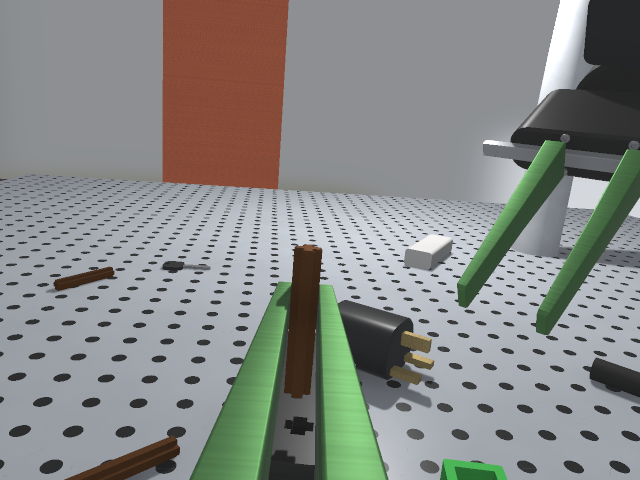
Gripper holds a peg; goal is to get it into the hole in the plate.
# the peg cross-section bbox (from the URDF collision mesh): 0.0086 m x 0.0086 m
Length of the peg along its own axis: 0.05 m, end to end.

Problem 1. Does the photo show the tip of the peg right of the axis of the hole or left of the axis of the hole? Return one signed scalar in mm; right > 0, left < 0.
-1.4
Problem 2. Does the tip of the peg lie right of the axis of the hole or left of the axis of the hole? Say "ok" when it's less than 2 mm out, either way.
ok
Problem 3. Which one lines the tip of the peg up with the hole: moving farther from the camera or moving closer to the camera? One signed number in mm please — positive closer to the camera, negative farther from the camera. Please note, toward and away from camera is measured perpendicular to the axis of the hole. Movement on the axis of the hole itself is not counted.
-0.8
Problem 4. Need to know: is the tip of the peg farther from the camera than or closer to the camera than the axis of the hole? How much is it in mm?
0.8 mm closer
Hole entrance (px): [299, 425]
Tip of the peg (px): [297, 392]
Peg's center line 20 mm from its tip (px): [301, 336]
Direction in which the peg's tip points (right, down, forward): [-0.08, 0.97, 0.23]
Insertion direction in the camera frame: [-0.08, 0.97, 0.23]
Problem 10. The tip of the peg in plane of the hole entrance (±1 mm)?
No
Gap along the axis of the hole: 13.0 mm
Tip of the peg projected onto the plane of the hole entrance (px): [294, 426]
